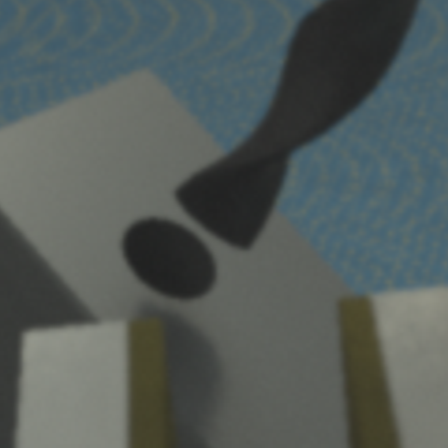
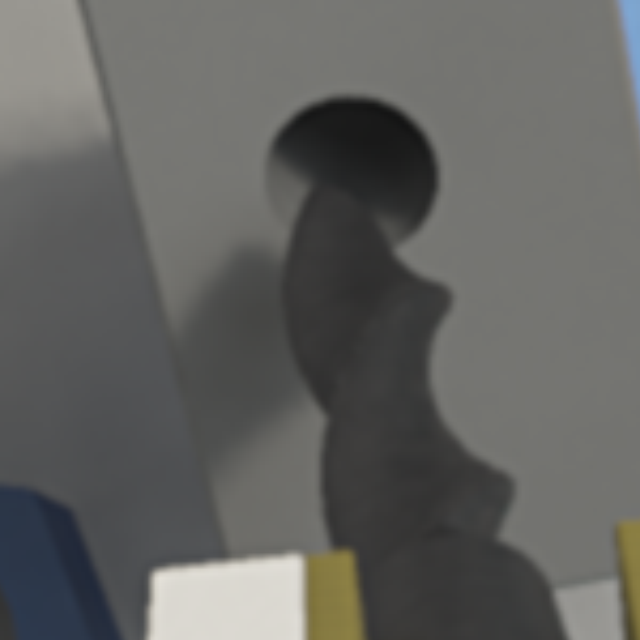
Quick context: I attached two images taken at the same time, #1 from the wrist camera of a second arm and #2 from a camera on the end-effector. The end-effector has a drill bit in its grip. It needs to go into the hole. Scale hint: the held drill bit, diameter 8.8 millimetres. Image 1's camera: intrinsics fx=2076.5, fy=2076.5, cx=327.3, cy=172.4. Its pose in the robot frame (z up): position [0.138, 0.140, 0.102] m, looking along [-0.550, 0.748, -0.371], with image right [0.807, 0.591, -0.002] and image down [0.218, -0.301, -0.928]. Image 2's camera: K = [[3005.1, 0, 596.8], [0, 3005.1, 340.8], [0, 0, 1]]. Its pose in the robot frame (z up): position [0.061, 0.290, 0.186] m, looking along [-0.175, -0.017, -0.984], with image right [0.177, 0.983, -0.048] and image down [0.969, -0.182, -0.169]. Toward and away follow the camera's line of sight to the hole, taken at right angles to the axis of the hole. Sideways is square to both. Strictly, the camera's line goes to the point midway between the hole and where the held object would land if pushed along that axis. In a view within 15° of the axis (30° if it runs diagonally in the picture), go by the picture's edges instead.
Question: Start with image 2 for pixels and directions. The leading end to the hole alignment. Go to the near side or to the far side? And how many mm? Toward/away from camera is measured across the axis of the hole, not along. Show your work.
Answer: Image 2: leading end at [353, 252], hole at [351, 177]
Image 1: leading end at [212, 219], hole at [169, 258]
Let g be the gap along the axis, d the offset away from image 2's camera, and s the offset to the right in image 2
s ≈ 0.2 mm
In image 2 it looks 4.0 mm out along the axis: 0.37 g + 0.93 d = 4.0
In image 1 it looks 5.1 mm out along the axis: 0.74 g - 0.38 d + 0.56 s = 5.1
Solving: g = 7.4 mm, d = 1.3 mm
So: Near side, 1.3 mm

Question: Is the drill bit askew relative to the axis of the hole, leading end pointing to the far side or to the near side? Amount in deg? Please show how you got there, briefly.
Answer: If it were straight, the drill bit would be seen about 23° from end-on
It's seen about 22° from end-on
Its rear end leans 23 - 22 = 1° to the near side, so its leading end points to the far side
So: Far side, 1 degree

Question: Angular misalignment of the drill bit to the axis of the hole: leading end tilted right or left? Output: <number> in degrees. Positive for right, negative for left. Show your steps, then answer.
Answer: Leading end at [353, 252]
30 mm back along its center line: [419, 497]
If it were straight, that would be at [345, 511]
The difference has a component of 72.7 px right
At about 22.2 px/mm, that's 72.7 / 22.2 = 3.3 mm
Its rear end leans asin(3.3 / 30) = 6° that way, so its leading end points left
So: -6
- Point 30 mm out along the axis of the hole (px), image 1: [314, 43]
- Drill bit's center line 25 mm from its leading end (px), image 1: [357, 29]
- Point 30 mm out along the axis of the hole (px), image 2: [344, 411]
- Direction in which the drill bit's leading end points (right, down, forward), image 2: [-0.17, -0.40, 0.90]
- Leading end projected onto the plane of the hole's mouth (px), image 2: [355, 200]
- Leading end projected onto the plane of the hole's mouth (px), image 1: [178, 269]

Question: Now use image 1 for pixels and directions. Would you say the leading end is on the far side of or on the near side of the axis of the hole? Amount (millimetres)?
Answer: Near side, 0.6 mm
